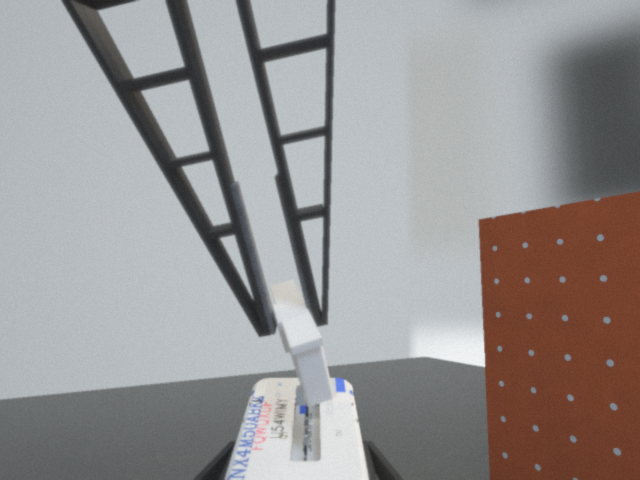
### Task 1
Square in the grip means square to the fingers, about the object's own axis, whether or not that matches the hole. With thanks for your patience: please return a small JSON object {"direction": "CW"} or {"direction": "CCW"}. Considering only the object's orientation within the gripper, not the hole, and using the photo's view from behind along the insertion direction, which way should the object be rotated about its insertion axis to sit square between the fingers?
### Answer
{"direction": "CW"}
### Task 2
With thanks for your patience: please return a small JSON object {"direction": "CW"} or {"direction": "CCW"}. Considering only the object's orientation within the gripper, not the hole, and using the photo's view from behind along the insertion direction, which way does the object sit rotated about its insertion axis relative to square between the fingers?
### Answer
{"direction": "CCW"}
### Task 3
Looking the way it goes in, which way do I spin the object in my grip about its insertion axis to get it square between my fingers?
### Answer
Clockwise
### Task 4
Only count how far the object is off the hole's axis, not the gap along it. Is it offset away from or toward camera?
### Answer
Away
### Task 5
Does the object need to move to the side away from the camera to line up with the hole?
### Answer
No
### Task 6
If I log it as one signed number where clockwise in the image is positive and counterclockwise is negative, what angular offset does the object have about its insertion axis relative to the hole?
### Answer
-12°
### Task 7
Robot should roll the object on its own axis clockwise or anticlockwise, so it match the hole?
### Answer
clockwise
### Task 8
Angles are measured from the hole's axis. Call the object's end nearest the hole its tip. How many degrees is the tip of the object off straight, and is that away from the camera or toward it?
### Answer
10°, away from the camera
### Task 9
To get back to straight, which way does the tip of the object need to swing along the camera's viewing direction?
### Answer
Toward the camera
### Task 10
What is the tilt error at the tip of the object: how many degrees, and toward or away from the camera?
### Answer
10° away from the camera
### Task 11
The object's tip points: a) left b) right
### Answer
b
